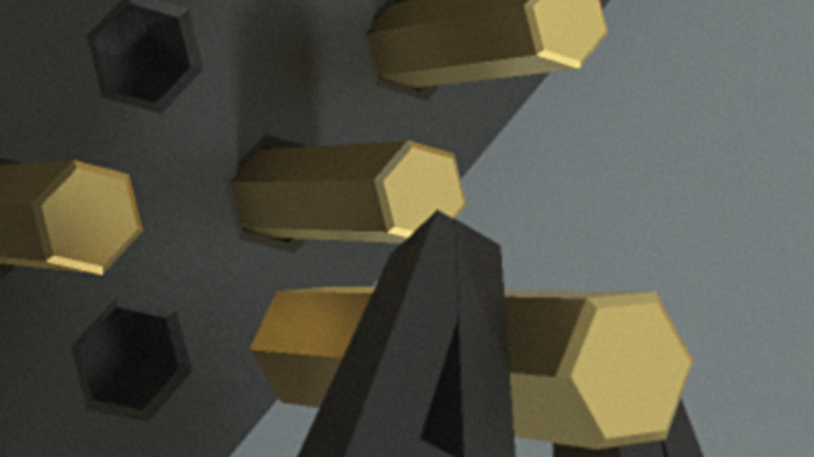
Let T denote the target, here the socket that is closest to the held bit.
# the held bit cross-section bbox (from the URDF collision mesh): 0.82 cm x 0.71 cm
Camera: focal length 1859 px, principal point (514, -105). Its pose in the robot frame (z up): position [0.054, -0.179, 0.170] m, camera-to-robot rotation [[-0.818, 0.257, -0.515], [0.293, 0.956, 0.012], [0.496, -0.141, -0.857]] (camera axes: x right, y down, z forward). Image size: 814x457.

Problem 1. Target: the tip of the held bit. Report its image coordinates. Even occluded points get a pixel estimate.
(304, 343)
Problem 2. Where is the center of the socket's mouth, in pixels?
(132, 359)
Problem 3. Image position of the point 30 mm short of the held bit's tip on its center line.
(545, 362)
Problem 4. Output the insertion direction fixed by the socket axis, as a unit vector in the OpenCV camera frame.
[-0.50, 0.14, 0.86]
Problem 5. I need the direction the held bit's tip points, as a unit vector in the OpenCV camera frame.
[-0.51, 0.17, 0.84]
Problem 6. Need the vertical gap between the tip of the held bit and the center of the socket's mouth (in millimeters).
40 mm
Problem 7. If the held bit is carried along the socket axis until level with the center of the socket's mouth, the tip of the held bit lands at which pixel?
(113, 312)
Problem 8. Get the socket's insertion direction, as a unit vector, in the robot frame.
[0.00, 0.00, -1.00]
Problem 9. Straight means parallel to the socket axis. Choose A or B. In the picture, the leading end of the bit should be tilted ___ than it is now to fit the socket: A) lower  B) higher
B
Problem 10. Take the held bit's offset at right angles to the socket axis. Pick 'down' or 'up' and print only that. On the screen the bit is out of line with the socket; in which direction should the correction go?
down
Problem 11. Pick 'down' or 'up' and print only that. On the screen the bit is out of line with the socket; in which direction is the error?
up
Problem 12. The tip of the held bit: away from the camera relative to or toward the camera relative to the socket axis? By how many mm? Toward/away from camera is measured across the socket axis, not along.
Toward, 3 mm
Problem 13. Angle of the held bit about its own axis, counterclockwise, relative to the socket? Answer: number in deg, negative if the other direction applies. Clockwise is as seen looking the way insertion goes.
16
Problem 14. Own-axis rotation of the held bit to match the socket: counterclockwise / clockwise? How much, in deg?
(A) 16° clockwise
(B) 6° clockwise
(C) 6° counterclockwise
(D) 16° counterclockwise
A
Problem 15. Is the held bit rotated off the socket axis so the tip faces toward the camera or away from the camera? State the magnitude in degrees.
Toward, 1°
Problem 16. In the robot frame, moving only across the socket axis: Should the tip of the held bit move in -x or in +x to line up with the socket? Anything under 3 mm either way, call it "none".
none
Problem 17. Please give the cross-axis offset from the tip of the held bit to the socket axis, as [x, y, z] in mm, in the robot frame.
[-0.4, 4.3, 0.0]
